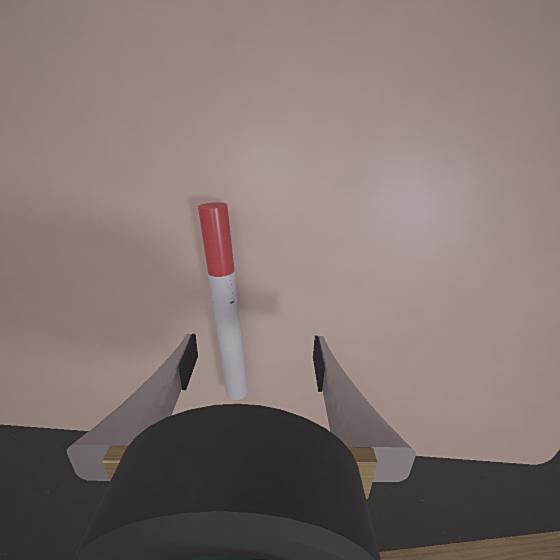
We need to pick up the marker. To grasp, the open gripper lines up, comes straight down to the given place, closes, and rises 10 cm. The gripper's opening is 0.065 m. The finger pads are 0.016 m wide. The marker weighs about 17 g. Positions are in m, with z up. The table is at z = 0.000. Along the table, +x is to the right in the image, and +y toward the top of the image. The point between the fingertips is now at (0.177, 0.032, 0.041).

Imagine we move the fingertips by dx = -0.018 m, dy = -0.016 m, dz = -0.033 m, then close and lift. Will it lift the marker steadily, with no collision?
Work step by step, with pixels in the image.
Open fingertips: (185, 333) and (281, 334)
Their height above the table: 0.008 m
Way in: clear.
The fingers overlap it by 0.009 m from their tips.
Width at the pads: 0.016 m
Once gripped, the pads press on it head-on.
Weight: about 17 g
Center of mass: (226, 312), 0.018 m horizontally from the middle of where it's gripped
The pads can hold that.
Answer: Yes.

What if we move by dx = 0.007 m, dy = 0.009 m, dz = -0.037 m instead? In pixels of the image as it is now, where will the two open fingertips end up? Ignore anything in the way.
(219, 297) and (318, 298)

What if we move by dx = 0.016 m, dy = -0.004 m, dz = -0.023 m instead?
(232, 327) and (335, 328)

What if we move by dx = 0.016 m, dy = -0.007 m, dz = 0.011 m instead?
(224, 367) and (345, 368)

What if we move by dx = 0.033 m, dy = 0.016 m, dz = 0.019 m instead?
(252, 342) and (387, 344)
